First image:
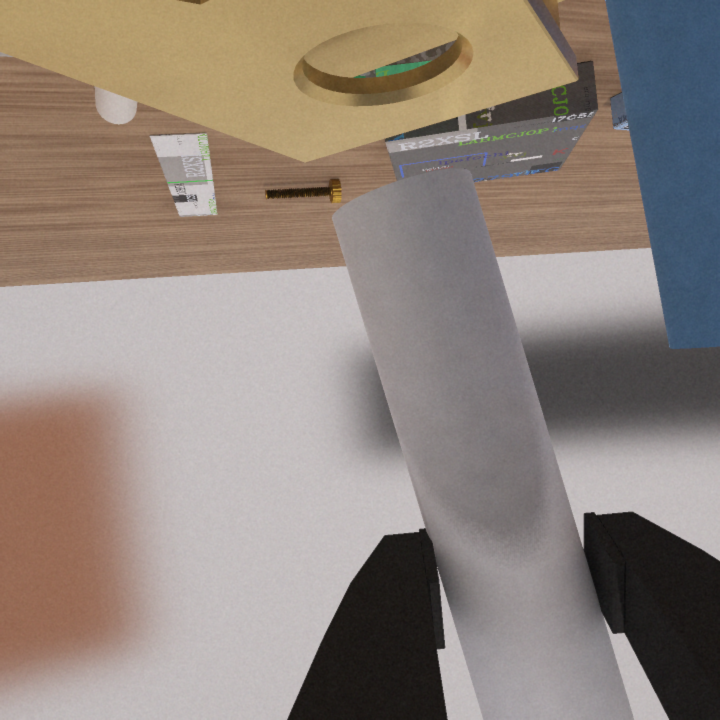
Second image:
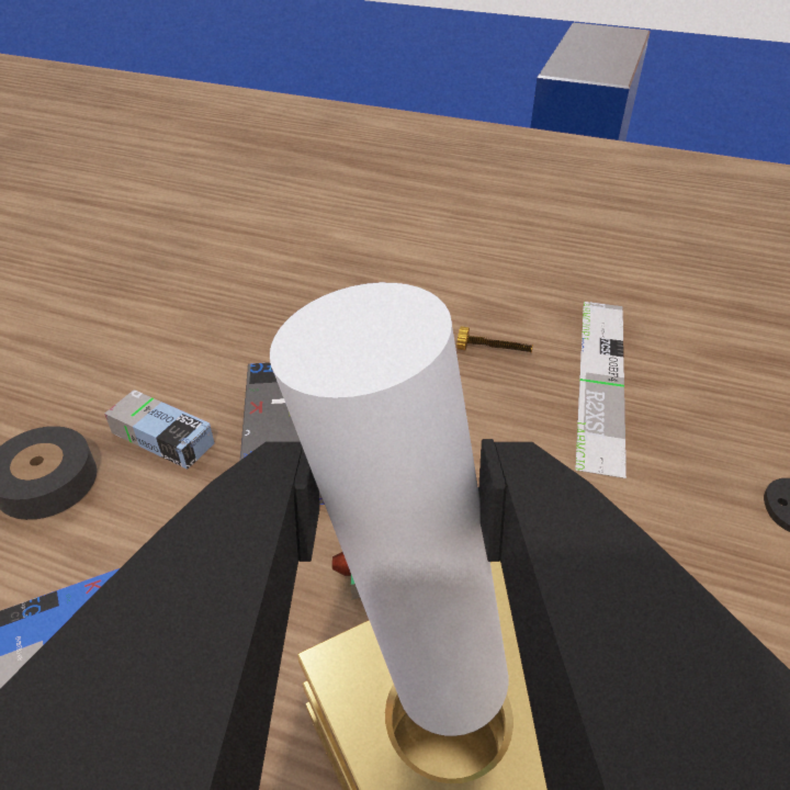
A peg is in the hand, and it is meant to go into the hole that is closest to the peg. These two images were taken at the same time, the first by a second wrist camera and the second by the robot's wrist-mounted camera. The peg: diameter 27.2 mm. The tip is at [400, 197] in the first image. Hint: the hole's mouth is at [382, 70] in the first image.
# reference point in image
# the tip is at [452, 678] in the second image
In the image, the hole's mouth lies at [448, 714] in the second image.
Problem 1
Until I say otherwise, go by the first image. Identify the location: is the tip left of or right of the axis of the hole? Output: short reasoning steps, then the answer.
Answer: Tip at [400, 197], hole at [382, 70]
Gap along the axis ≈ 25.2 mm
Pushed straight in, it lands at [386, 64]
Its miss has a component of 4.4 px right
Scale that way ≈ 5.28 px/mm
Offset = 4.4 / 5.28 = 0.8 mm
=> Right

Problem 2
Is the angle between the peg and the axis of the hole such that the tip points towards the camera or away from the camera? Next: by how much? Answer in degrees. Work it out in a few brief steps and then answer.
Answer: If it were straight, the peg would be seen about 77° from end-on
It's seen about 78° from end-on
Its tail end leans 78 - 77 = 1° away from the camera, so its tip points towards the camera
=> 1° towards

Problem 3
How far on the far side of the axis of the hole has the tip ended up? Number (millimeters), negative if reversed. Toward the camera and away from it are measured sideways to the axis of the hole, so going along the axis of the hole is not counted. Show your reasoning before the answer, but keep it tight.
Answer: The first image: tip at [400, 197], hole at [382, 70]
The second image: tip at [452, 678], hole at [448, 714]
Let g be the gap along the axis, d the offset away from the first image's camera, and s the offset to the right in the first image
s ≈ 0.8 mm
In the first image it looks 22.3 mm out along the axis: 0.92 g + 0.4 d = 22.3
In the second image it looks 8.1 mm out along the axis: 0.4 g + 0.89 d - 0.21 s = 8.1
Solving: g = 25.1 mm, d = -2.0 mm
=> -2.0

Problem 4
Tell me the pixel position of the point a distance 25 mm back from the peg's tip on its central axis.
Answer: [439, 324]

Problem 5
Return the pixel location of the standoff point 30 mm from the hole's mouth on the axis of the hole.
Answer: [399, 225]

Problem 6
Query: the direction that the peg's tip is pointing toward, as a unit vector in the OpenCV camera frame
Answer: [-0.29, -0.96, -0.01]

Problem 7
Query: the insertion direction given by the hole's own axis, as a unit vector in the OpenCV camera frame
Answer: [-0.11, -0.99, 0.00]

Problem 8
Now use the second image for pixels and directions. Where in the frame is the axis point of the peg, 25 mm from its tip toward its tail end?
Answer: [437, 624]

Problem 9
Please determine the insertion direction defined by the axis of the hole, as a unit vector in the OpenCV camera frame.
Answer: [0.00, 0.74, 0.67]

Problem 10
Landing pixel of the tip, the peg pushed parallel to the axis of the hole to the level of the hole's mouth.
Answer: [446, 723]
